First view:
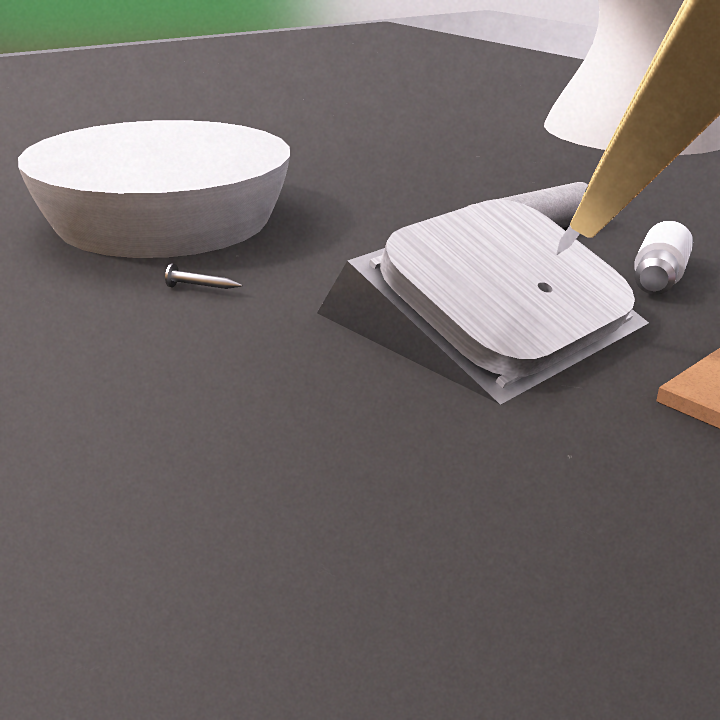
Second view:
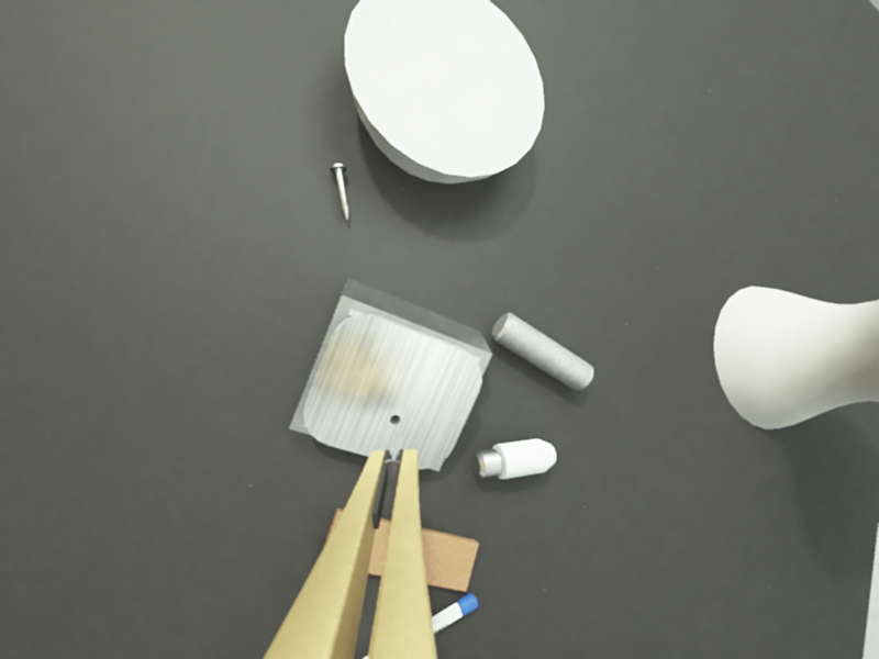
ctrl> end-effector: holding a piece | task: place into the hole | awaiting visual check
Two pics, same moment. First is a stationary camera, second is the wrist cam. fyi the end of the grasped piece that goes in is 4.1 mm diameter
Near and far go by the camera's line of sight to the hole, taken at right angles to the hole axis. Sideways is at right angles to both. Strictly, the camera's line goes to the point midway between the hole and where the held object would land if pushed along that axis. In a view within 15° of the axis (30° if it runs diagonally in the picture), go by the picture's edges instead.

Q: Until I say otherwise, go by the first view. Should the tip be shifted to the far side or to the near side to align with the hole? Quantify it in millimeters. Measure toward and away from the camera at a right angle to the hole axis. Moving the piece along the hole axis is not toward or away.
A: near side, 1 mm

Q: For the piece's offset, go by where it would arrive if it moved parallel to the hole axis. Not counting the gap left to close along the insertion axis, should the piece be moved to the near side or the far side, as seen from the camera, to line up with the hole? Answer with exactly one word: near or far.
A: near

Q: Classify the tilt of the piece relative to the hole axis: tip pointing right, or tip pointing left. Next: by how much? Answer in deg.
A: left, 6°

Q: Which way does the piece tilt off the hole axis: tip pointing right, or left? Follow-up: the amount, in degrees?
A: left, 6°

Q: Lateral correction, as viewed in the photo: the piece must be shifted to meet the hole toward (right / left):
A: Right

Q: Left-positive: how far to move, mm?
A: -2 mm

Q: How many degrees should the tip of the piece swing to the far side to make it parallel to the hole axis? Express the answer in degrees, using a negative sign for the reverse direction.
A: -12

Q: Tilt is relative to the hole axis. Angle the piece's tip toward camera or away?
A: toward

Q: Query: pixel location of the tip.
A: (557, 254)

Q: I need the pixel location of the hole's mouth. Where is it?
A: (545, 287)

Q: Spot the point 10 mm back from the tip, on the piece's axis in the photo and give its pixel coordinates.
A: (570, 235)

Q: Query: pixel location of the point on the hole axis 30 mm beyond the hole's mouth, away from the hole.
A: (582, 215)

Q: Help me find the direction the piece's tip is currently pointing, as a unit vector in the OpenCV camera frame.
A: [-0.26, 0.52, 0.82]

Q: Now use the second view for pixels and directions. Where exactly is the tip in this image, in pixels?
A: (399, 428)

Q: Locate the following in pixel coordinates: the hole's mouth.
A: (395, 419)

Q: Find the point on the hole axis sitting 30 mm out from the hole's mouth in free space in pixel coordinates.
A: (402, 450)

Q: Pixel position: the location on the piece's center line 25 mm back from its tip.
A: (393, 463)

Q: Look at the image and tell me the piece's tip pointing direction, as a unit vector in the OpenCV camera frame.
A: [0.00, -0.33, 0.94]

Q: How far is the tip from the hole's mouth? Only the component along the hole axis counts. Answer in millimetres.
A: 13 mm

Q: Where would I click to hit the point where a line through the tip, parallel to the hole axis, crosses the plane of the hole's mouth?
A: (396, 416)

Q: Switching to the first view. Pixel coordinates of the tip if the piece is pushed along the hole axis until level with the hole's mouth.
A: (541, 284)

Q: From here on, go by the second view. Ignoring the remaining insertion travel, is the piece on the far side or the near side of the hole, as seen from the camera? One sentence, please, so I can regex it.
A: It is on the near side.
